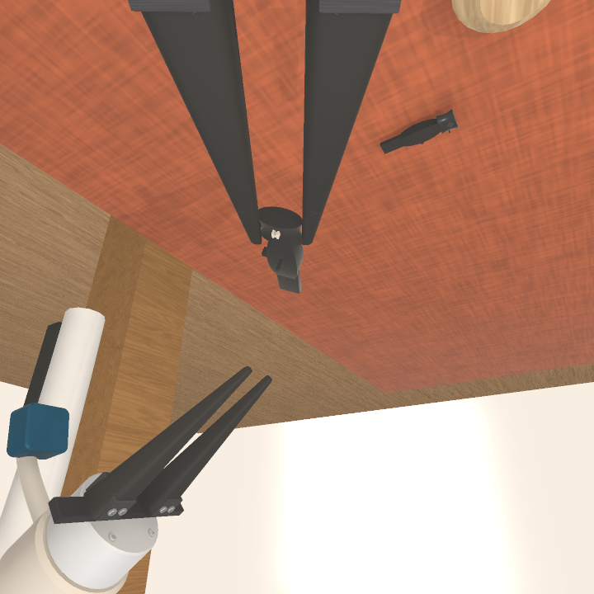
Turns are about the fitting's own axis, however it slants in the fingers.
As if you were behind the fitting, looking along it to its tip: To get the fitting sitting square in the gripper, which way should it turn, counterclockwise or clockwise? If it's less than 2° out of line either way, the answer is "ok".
Counterclockwise

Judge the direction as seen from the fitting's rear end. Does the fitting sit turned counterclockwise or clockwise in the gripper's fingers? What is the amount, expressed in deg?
Clockwise, 17°

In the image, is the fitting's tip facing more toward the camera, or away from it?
Away

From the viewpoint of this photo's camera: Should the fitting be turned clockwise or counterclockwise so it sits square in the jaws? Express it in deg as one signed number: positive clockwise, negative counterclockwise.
-17
